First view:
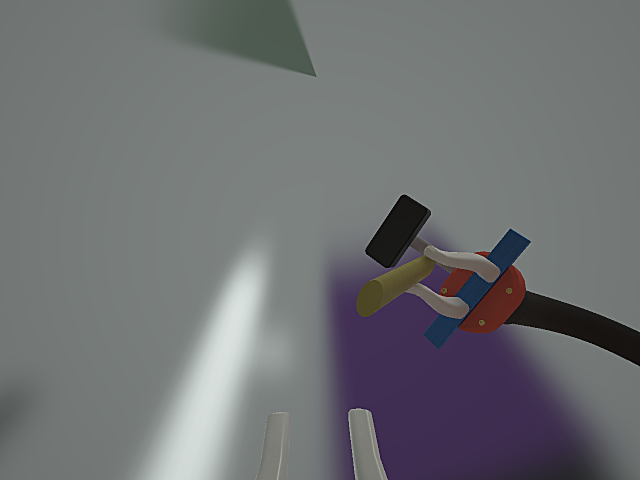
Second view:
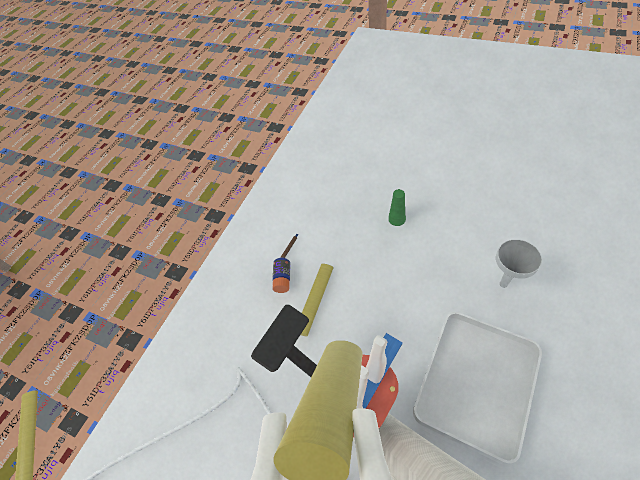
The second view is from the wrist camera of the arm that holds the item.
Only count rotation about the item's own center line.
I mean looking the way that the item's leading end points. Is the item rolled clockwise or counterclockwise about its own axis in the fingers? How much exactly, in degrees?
clockwise, 9 deg

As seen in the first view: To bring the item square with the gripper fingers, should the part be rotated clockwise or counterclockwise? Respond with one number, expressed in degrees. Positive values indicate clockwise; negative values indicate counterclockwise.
9

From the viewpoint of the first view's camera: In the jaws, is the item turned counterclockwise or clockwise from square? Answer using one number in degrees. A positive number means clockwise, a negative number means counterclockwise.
-9

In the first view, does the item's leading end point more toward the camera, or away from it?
toward
